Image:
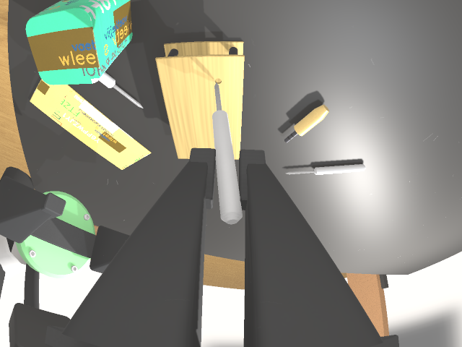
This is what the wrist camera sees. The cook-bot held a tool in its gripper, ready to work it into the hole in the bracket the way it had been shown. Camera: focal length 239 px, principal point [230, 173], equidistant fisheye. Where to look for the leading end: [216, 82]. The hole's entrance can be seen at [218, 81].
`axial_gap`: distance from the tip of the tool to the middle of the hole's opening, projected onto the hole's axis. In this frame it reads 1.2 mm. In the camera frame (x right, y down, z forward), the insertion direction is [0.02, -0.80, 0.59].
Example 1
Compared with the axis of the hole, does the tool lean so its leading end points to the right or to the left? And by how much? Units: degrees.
Left, 7°
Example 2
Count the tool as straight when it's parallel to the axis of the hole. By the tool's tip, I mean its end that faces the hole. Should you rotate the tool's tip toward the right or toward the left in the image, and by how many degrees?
Toward the right, 7°
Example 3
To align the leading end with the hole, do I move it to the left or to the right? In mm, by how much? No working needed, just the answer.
Right, 0.9 mm
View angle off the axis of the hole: 32°
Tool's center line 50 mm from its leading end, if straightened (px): [208, 153]
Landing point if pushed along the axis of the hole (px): [216, 81]
